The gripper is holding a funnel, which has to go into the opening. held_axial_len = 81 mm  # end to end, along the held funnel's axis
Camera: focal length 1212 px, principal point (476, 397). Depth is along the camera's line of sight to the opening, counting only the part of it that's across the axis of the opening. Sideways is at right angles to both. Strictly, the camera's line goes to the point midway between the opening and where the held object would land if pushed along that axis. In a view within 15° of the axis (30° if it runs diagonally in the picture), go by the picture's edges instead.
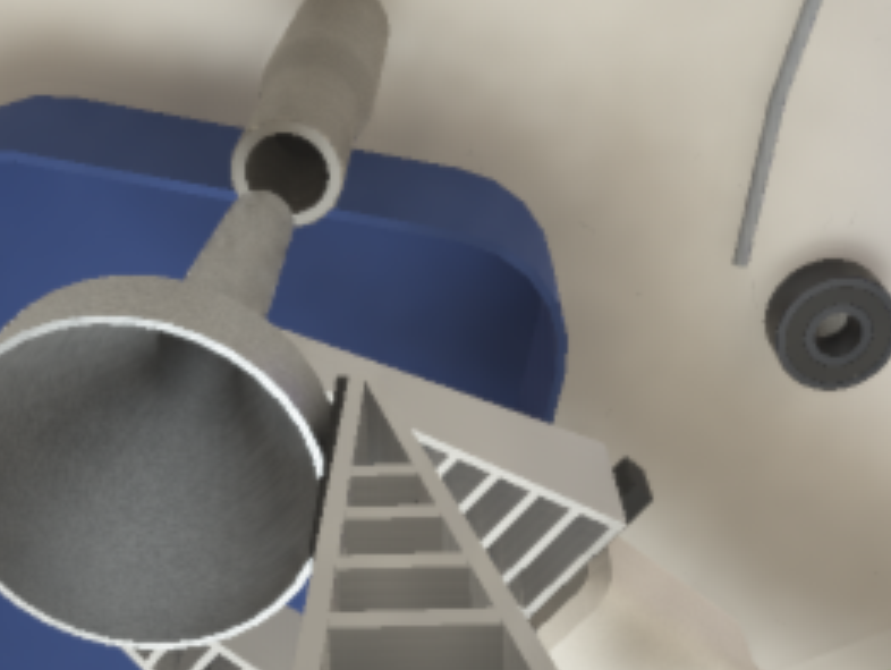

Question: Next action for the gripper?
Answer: Move the funnel 0.1 cm right and 0.4 cm toward the camera. Then push it straight in.
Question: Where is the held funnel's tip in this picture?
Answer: (261, 221)
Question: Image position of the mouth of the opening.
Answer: (286, 174)
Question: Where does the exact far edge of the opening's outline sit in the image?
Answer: (272, 210)
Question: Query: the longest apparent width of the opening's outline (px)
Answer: 86 px
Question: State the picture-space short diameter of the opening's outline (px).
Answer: 80 px
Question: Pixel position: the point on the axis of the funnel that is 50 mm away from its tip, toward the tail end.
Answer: (196, 360)
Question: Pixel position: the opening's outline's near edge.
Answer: (301, 136)
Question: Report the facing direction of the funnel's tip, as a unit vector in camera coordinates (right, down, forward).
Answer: [0.00, -0.47, 0.88]
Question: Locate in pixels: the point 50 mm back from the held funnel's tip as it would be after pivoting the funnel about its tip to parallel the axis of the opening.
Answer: (205, 360)
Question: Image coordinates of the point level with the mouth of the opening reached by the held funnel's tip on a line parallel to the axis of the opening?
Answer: (273, 190)
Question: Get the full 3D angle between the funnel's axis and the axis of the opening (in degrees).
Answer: 1.3°
